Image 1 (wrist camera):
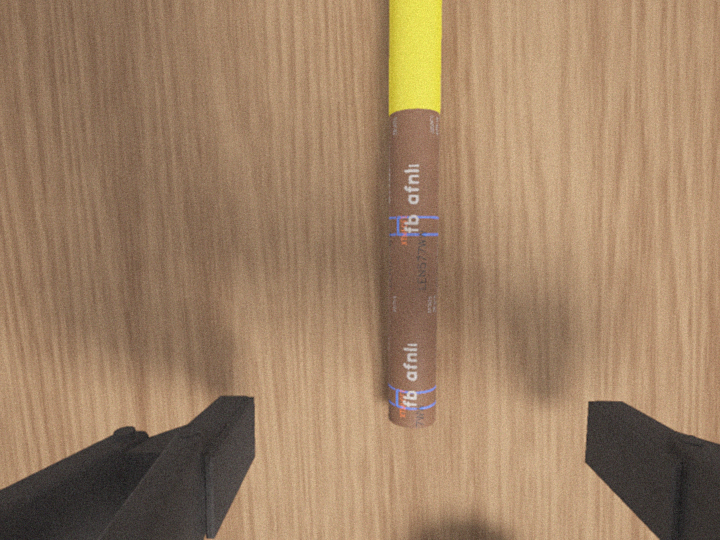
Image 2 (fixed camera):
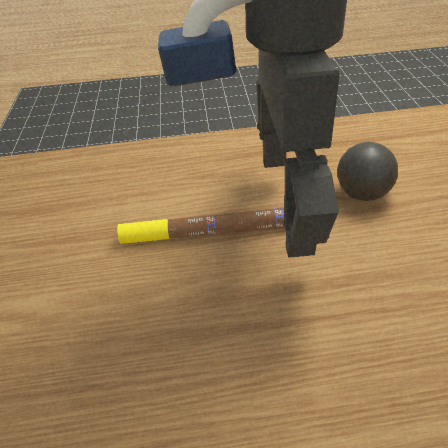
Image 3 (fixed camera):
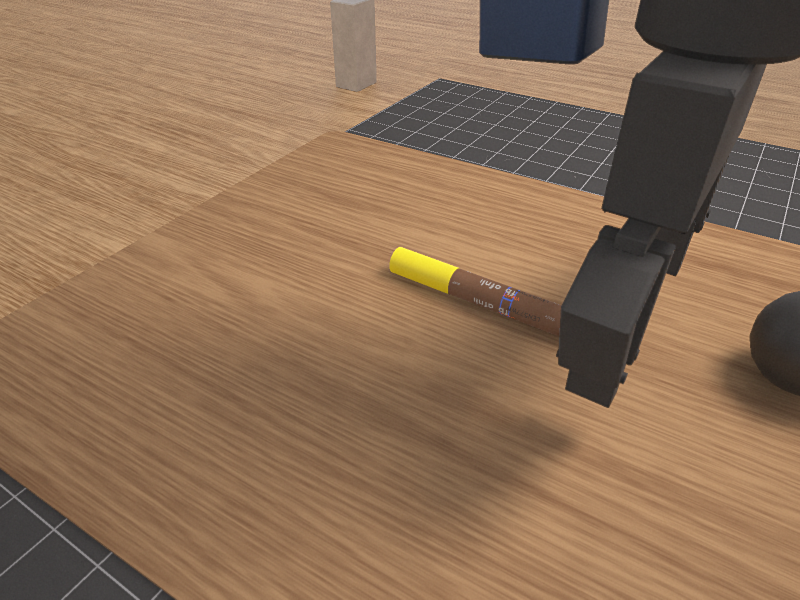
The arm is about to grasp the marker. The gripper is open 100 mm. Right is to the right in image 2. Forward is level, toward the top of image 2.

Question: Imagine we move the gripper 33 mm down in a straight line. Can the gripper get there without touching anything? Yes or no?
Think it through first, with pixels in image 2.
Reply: Path of the gripper's tip: (285, 202) to (284, 232)
Height above the table: 23 mm to -10 mm
After 23 mm, a finger hits the table at (264, 187).
Answer: No
